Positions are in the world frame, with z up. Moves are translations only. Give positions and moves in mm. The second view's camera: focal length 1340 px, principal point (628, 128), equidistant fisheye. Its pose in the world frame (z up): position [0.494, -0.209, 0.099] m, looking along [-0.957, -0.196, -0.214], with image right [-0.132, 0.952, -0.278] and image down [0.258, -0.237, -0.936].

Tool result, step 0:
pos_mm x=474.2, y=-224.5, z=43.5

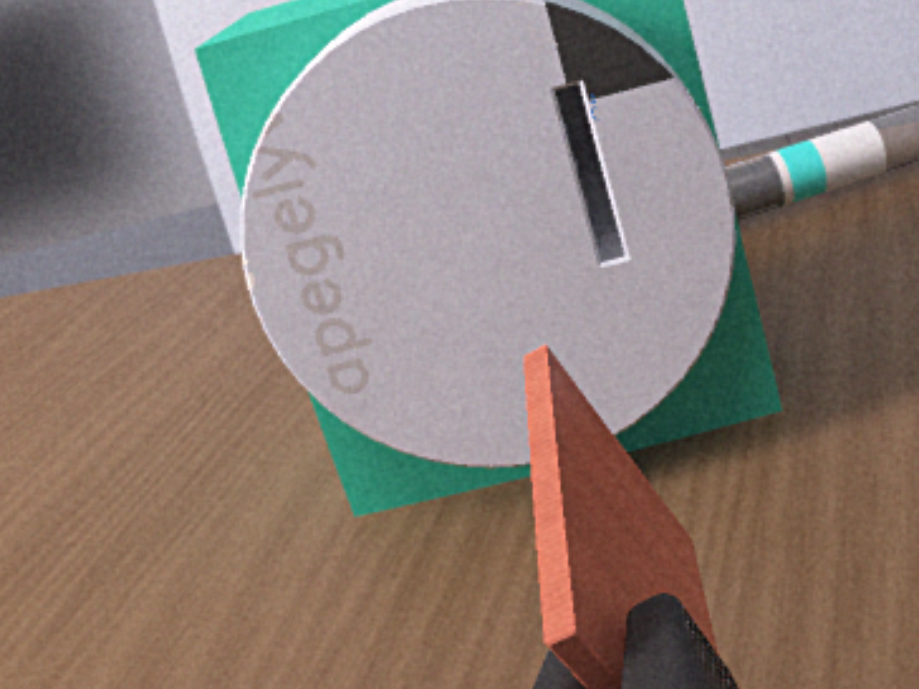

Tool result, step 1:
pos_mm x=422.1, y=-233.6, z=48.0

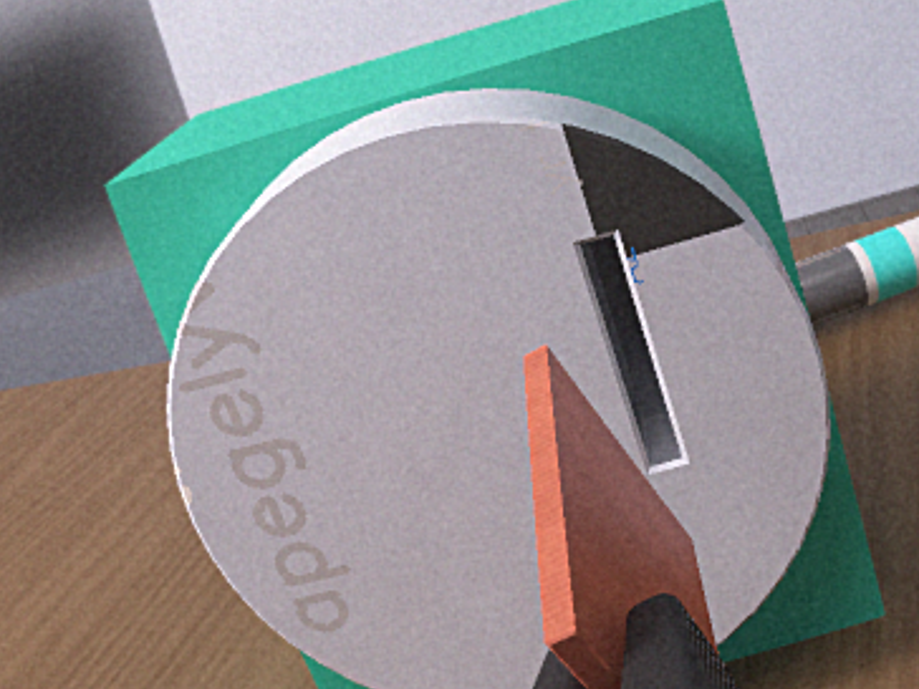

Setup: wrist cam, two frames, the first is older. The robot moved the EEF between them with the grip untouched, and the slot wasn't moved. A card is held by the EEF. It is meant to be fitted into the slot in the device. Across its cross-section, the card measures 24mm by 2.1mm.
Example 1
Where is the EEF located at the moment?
x=422.1, y=-233.6, z=48.0

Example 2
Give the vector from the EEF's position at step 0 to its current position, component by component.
x=-52.1, y=-9.1, z=4.5

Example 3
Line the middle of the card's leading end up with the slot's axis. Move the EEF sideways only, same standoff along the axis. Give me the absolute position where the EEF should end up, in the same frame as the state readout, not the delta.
x=421.7, y=-231.4, z=45.5
